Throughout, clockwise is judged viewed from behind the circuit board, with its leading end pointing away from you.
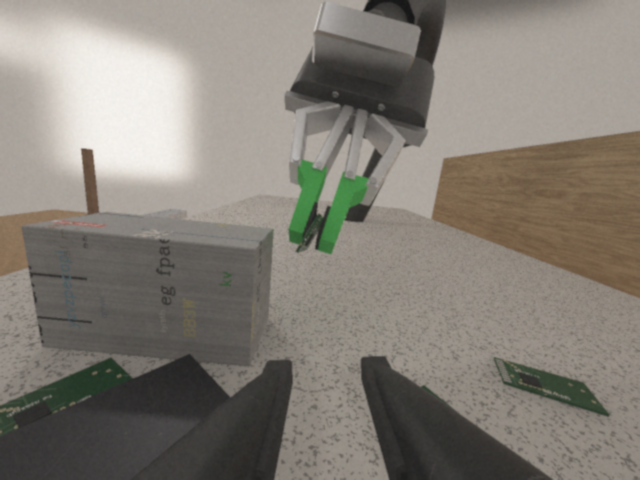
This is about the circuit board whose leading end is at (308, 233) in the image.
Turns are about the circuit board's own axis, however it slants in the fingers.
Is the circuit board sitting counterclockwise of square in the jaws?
Yes
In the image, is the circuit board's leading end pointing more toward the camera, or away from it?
Toward
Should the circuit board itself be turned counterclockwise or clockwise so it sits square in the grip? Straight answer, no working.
Clockwise
